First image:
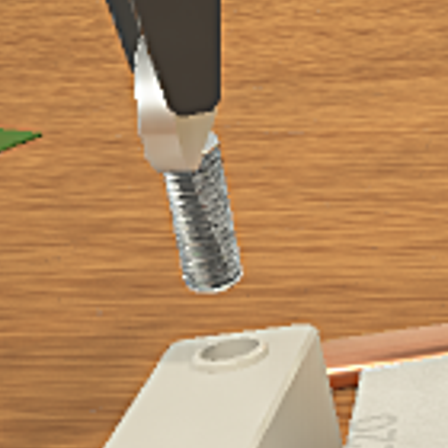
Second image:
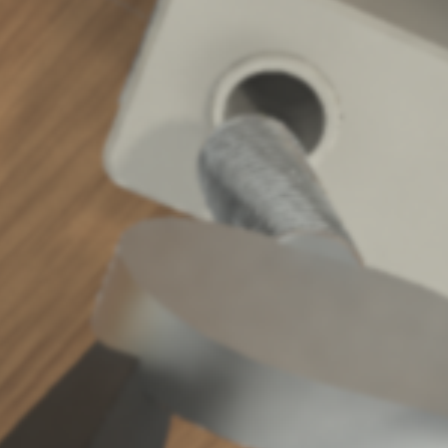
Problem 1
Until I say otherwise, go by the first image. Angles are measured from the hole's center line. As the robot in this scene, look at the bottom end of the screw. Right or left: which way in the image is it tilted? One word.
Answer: left
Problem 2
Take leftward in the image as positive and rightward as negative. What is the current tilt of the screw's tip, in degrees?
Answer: 2°
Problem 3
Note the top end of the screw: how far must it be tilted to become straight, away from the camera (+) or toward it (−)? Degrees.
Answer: 14°
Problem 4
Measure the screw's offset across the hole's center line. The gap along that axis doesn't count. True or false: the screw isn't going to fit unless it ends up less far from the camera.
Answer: True
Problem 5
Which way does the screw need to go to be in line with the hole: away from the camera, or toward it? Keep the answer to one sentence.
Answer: It needs to go toward the camera.
